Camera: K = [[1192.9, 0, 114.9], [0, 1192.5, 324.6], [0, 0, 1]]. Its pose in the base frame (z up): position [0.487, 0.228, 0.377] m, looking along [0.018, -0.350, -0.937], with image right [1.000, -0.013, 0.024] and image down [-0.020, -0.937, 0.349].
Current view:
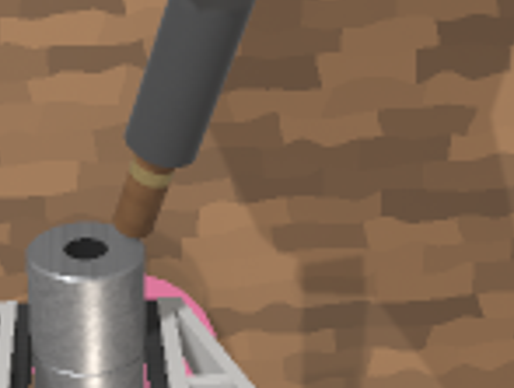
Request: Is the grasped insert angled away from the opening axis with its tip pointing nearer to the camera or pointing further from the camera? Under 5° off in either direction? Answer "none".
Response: further
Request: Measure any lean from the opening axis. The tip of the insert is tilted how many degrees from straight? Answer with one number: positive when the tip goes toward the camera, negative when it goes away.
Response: -11°
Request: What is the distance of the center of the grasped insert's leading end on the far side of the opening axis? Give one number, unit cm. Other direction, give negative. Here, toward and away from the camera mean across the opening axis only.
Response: 0.33
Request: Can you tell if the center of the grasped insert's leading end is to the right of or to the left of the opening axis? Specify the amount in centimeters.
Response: right, 0.63 cm
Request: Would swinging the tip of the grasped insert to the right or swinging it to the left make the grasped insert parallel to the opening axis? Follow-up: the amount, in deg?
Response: right, 15°
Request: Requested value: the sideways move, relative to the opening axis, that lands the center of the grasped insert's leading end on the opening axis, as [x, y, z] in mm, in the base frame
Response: [-6.4, -0.7, 3.2]
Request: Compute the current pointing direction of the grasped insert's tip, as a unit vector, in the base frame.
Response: [-0.26, -0.88, -0.39]
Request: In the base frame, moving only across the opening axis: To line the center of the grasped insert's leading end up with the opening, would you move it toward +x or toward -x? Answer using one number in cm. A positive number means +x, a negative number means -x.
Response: -0.64
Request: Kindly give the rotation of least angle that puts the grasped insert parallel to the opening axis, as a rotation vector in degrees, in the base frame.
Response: [-11, -3, 15]
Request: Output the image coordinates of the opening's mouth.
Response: x=85, y=248
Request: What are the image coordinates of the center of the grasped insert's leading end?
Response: x=132, y=225
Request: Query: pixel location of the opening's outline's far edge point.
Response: x=86, y=238
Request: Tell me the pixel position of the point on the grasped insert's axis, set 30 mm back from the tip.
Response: x=198, y=36
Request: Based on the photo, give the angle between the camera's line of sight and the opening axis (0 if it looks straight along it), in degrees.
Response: 61°
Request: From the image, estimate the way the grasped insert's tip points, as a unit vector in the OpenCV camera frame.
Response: [-0.25, 0.69, 0.67]
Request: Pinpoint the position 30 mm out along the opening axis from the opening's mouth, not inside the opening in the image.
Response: x=80, y=31
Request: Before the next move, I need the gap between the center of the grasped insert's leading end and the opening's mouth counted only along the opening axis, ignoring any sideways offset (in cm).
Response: 0.17 cm
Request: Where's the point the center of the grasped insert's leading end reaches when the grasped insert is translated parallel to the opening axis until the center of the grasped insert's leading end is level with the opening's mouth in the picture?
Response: x=132, y=236
